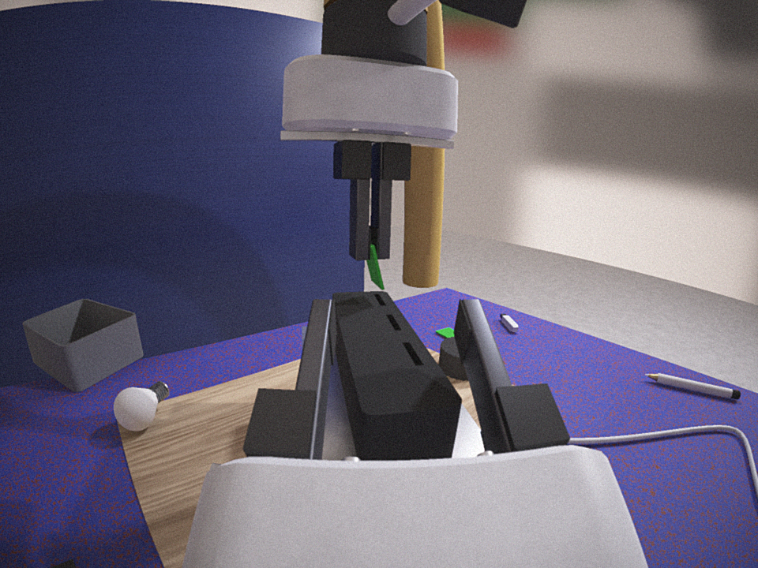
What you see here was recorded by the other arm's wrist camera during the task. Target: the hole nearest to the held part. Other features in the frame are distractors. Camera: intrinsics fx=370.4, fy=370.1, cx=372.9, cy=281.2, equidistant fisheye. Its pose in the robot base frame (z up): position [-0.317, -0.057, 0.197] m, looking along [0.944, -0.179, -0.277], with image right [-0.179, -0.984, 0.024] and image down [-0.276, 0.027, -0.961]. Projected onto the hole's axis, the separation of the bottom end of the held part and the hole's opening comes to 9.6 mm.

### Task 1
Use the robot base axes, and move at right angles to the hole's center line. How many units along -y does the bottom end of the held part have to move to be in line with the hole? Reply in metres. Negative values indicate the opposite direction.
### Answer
0.001
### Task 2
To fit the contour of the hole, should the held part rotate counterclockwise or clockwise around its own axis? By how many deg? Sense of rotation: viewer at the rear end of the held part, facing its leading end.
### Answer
clockwise, 8 deg
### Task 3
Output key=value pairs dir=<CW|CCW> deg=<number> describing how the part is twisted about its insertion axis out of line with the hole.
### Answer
dir=CCW deg=8
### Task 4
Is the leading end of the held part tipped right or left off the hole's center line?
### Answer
right
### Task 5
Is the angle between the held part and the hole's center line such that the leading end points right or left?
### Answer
right
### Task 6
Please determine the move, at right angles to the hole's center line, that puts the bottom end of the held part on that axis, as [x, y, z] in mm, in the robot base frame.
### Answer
[-4.1, -0.9, 0.0]
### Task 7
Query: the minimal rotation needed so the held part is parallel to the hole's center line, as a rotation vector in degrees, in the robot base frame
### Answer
[15, 3, 0]
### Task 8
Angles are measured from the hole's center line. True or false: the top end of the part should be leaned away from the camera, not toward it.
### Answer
True
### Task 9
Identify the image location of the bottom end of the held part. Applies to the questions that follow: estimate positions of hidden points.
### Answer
(377, 285)
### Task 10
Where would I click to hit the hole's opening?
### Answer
(379, 299)
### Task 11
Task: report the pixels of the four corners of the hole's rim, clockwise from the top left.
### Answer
(373, 294), (379, 293), (386, 305), (380, 305)
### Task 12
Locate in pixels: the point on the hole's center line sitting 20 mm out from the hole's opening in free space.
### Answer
(380, 272)
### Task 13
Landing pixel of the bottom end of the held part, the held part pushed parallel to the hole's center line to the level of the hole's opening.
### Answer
(377, 297)
